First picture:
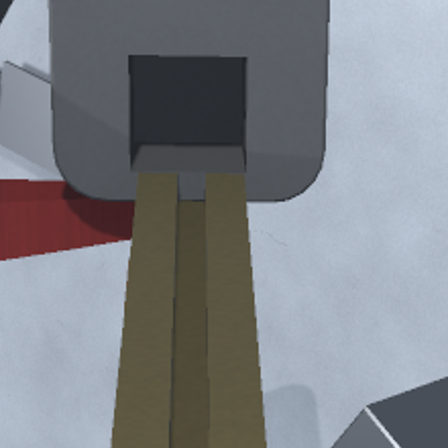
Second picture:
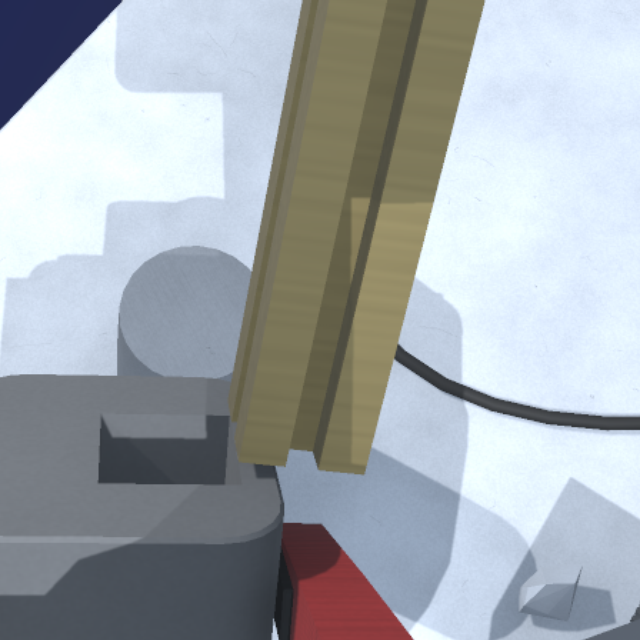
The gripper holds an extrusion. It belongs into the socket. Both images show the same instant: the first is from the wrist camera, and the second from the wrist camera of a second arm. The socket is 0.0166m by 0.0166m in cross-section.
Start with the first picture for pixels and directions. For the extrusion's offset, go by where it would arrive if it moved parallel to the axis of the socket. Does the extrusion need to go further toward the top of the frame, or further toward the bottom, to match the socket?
Further toward the top

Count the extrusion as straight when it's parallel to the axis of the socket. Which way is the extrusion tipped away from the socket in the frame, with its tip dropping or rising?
rising

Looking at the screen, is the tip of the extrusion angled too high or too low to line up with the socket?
Too high

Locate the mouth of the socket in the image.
(188, 114)

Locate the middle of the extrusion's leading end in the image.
(191, 222)

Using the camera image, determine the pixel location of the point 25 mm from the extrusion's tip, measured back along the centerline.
(190, 292)

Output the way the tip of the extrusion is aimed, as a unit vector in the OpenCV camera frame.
[-0.07, -0.44, 0.89]

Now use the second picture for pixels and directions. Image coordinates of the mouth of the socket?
(167, 447)

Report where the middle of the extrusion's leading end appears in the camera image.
(292, 436)

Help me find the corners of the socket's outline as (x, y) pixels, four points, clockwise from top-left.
(100, 413), (229, 415), (242, 485), (98, 483)

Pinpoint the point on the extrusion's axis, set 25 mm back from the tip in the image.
(334, 245)

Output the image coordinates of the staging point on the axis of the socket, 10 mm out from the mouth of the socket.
(171, 374)

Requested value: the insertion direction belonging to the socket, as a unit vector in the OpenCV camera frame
[-0.05, 0.91, 0.42]

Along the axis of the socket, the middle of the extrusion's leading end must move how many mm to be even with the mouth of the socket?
1.6 mm

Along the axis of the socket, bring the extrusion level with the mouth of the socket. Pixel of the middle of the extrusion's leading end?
(291, 447)

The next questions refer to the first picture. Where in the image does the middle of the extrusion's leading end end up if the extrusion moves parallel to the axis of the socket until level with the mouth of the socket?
(191, 219)
